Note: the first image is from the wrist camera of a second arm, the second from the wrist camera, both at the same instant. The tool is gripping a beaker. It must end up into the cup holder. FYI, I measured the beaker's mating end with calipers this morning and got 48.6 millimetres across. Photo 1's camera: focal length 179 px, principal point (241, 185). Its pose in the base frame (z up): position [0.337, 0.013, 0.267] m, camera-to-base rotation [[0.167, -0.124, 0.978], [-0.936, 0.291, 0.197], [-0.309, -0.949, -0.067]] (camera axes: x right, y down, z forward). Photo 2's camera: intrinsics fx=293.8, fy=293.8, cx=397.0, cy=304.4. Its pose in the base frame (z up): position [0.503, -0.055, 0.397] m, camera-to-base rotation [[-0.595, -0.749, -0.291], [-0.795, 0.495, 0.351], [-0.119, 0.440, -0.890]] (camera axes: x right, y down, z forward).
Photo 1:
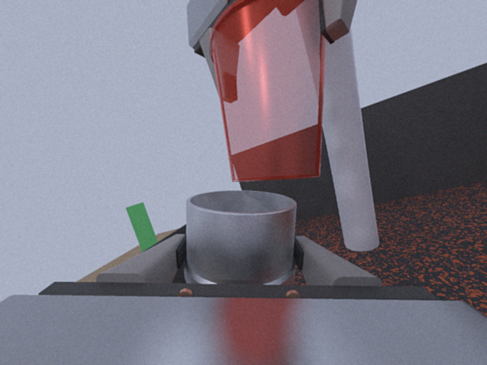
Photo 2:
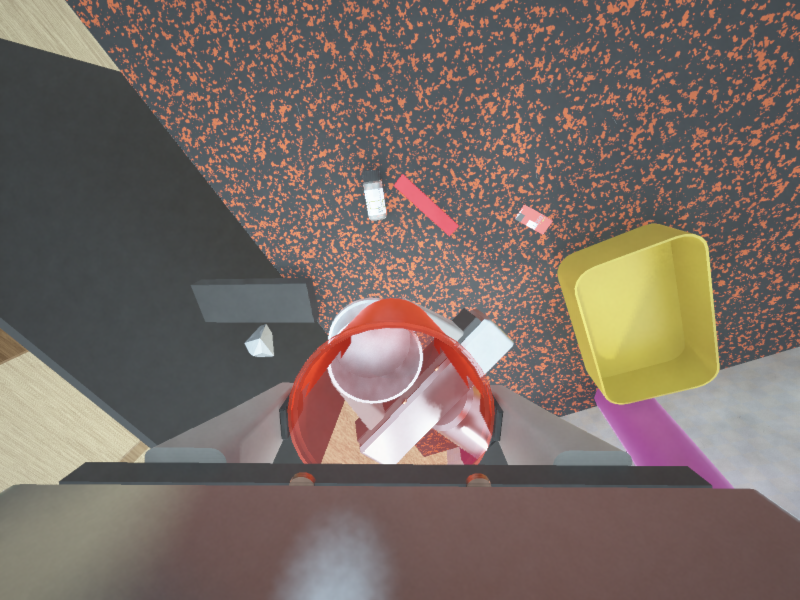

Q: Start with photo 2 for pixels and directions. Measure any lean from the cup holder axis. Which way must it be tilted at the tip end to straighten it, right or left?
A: left

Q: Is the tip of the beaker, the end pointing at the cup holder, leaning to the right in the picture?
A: Yes

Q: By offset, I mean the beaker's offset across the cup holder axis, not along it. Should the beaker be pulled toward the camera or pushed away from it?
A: pushed

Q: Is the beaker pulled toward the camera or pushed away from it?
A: pulled

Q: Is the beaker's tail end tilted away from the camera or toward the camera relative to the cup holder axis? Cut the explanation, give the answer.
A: toward

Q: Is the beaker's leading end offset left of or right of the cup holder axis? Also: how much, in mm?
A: right, 12.7 mm
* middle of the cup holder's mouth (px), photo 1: (241, 198)
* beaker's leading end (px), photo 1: (274, 179)
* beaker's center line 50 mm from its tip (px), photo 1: (269, 92)
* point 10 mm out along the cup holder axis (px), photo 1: (241, 180)
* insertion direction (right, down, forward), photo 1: [-0.02, 0.99, 0.13]
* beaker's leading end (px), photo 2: (392, 340)
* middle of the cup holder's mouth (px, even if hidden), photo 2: (376, 361)
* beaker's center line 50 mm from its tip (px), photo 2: (392, 382)
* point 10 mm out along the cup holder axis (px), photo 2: (377, 368)
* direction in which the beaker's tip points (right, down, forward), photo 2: [-0.01, -0.22, 0.97]
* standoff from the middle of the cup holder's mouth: 10.6 mm
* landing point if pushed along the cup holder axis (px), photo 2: (390, 333)
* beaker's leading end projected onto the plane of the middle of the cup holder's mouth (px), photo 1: (273, 197)

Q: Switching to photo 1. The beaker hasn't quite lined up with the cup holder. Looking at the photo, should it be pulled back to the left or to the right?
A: It should be pulled back to the left.

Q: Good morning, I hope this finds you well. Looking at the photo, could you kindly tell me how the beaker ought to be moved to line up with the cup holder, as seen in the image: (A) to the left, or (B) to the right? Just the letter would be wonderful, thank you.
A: A
